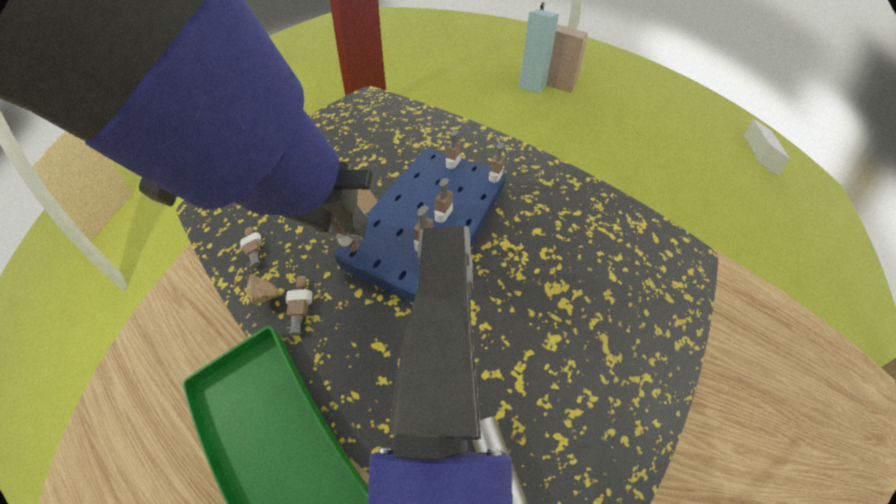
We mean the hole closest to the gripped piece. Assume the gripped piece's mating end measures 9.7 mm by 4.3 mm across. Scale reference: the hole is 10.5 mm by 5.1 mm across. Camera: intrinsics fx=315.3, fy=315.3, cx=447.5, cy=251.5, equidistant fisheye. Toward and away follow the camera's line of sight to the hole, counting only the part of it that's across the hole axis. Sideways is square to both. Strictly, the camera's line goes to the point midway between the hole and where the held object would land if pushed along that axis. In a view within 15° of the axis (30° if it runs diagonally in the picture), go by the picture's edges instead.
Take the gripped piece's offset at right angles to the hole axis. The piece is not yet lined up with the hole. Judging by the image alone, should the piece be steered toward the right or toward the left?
Toward the left
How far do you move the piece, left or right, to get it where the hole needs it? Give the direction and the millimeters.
3.5 mm left
